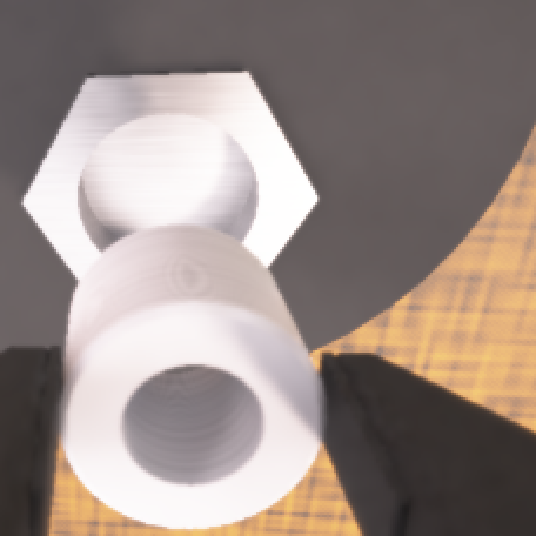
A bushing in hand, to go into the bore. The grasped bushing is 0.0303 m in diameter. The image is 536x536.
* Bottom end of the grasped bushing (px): (175, 324)
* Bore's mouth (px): (167, 201)
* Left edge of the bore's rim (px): (77, 203)
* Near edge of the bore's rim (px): (165, 113)
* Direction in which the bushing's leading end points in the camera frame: [0.04, -0.40, 0.92]
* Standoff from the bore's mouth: 38 mm
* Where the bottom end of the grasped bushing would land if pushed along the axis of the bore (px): (172, 212)
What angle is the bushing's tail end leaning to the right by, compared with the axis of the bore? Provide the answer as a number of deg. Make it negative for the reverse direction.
3.4
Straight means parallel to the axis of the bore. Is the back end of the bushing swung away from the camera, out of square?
No
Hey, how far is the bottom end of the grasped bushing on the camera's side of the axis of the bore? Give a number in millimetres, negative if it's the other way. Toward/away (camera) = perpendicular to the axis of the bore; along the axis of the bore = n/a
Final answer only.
-2
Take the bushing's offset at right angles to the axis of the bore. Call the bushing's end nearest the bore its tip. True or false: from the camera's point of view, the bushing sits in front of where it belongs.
False
